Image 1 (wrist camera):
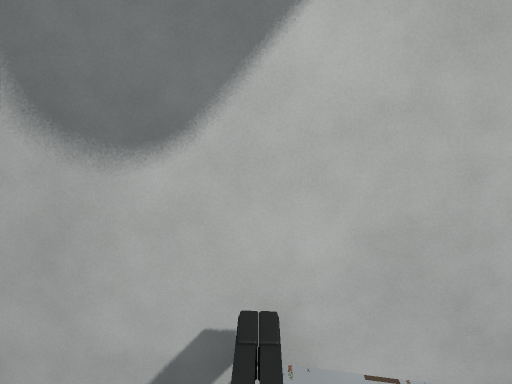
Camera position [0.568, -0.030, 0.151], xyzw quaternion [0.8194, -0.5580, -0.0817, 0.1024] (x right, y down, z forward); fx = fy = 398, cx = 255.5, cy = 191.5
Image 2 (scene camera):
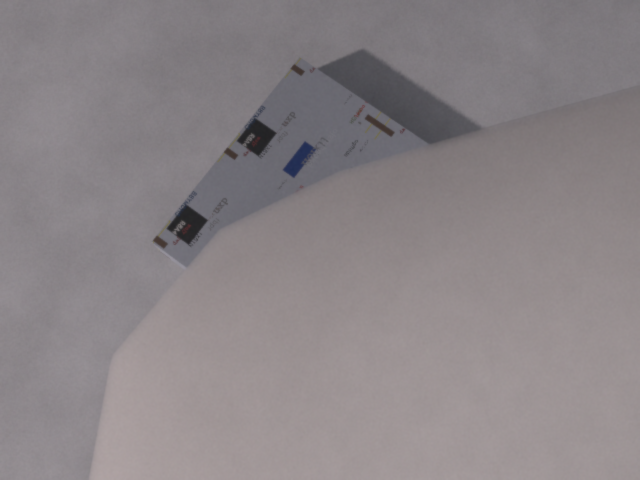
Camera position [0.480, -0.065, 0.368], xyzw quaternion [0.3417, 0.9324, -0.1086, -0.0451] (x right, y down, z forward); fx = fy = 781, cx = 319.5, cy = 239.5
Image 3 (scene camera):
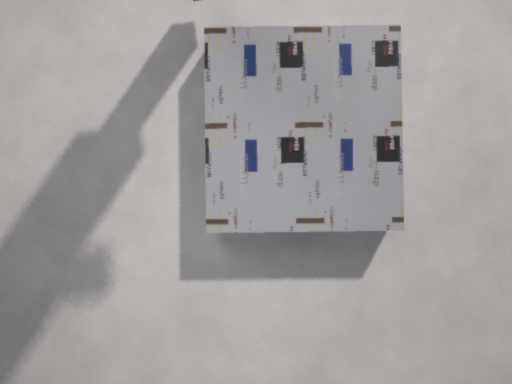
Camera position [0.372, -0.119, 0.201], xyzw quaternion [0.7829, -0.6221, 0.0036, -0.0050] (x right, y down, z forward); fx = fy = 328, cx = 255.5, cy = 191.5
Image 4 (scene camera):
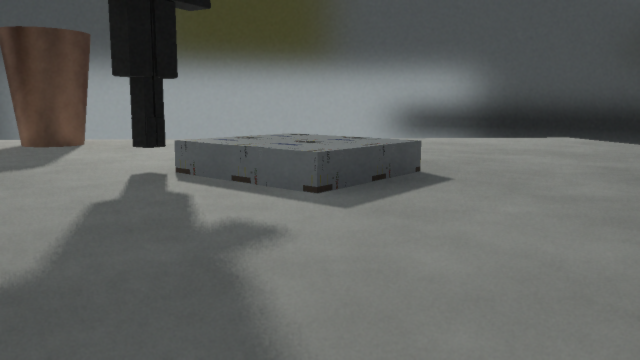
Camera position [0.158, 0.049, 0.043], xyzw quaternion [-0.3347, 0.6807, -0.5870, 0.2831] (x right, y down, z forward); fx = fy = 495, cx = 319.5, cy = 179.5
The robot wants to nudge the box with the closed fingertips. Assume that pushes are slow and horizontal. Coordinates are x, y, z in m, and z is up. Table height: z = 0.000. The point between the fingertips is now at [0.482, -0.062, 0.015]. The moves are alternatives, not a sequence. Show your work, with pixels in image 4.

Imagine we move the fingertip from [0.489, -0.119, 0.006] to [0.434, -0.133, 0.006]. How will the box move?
Center of mass: [300, 156]
Path: [223, 153] to [280, 159]
Looking along the push, its line passes 0.002 m left of the center of mass.
That leaves almost no lever to turn it.
Answer: It slides along with almost no turn.

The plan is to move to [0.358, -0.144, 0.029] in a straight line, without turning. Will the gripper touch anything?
Path of the gripper's tip: [149, 146] to [372, 130]
Height above the table: 0.015 m to 0.029 m
After 0.019 m, a finger hits the box at [175, 140].
Answer: Yes
